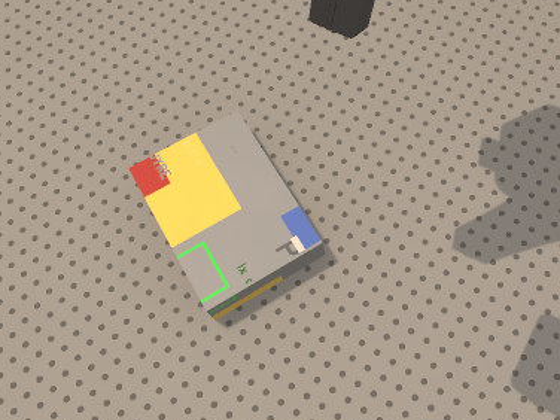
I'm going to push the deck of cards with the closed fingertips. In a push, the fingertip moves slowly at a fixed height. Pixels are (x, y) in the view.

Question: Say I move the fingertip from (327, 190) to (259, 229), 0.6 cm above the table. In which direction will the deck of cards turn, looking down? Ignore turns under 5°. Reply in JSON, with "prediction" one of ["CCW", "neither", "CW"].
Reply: {"prediction": "CW"}
